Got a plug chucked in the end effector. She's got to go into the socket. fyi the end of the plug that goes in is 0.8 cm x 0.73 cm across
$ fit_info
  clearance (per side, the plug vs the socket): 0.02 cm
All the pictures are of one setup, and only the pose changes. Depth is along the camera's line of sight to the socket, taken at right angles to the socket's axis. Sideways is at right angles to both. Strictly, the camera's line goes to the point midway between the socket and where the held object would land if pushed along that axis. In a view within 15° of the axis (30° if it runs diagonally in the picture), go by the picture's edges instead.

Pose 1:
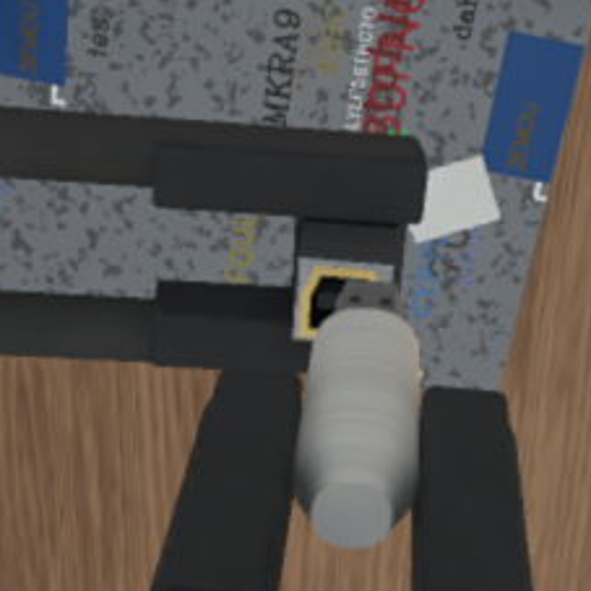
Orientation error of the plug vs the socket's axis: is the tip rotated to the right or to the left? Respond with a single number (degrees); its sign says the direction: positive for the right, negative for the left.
0
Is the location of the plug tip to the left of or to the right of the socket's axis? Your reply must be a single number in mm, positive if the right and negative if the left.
3.4

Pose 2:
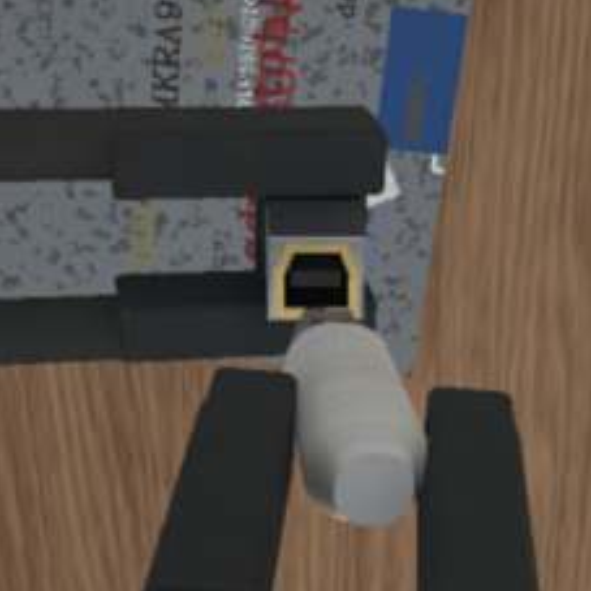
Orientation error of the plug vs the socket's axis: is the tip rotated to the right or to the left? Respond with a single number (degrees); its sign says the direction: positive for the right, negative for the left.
-3
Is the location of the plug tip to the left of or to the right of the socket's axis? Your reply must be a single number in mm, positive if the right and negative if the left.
0.2

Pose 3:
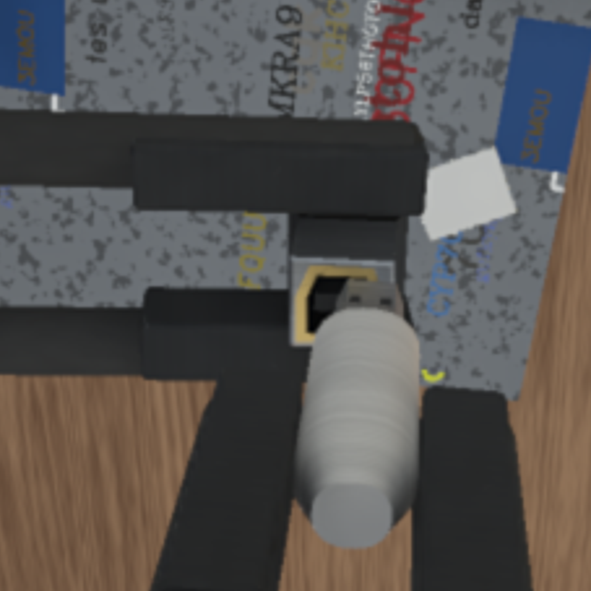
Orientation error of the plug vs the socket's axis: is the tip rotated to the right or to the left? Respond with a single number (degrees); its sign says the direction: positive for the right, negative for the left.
0
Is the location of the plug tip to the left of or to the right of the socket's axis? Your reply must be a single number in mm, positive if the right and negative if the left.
3.5

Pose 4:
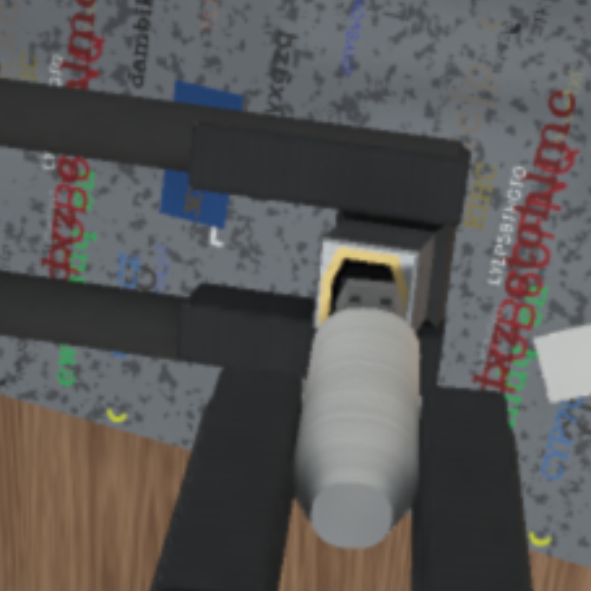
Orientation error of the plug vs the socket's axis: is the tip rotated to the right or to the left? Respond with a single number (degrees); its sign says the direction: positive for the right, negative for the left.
-10
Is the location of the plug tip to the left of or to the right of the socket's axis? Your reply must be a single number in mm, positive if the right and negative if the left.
1.9

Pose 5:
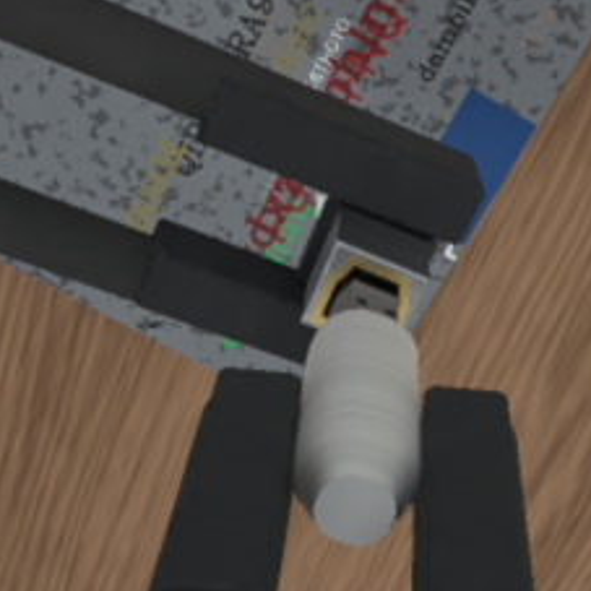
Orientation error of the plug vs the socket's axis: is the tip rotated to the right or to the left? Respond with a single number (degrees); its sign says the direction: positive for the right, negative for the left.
0
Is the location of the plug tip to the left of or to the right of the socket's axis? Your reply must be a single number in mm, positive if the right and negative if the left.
0.1

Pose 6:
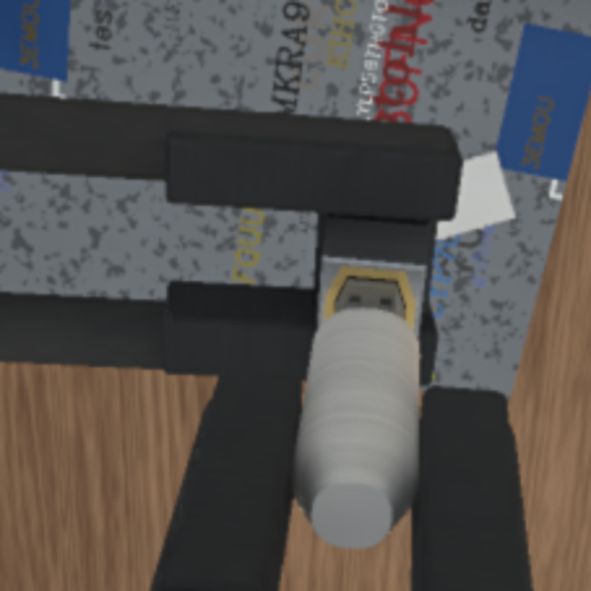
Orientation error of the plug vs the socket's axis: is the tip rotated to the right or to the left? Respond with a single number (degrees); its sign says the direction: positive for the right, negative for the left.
0
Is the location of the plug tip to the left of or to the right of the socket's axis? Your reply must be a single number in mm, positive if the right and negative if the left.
0.0

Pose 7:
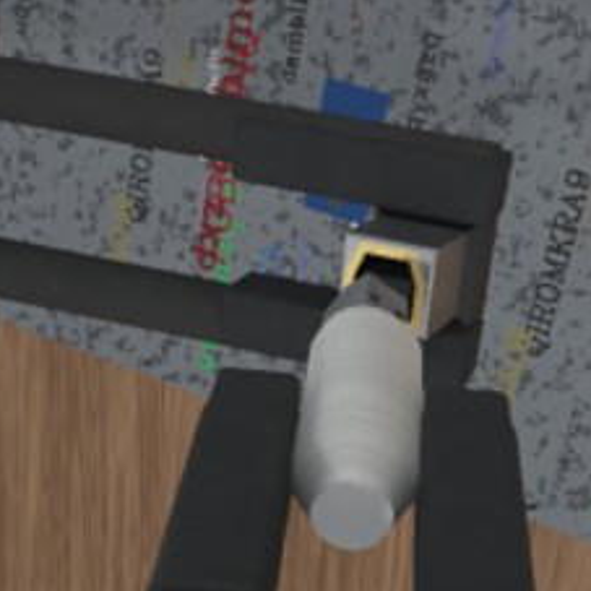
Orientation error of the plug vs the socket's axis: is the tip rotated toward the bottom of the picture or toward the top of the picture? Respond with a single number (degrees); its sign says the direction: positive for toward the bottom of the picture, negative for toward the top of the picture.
-20
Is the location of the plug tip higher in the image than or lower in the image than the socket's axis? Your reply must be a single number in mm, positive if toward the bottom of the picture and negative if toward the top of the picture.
1.4

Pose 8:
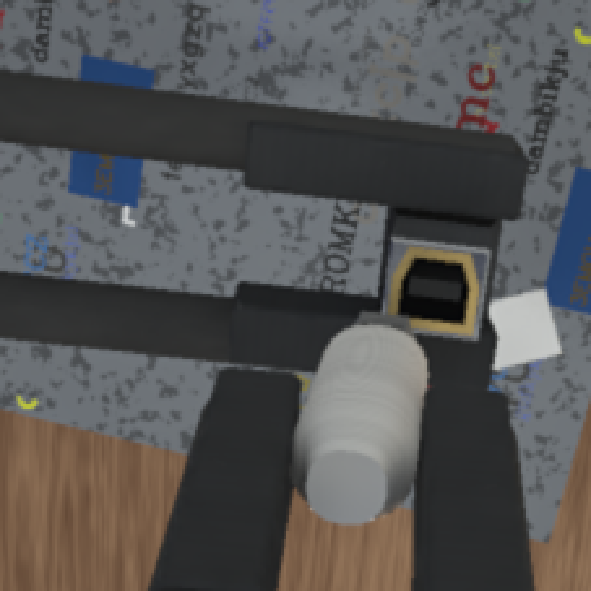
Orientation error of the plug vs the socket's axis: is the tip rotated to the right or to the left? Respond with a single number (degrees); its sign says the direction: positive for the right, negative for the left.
0
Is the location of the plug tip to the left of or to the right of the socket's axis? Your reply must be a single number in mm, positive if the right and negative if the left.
-5.0
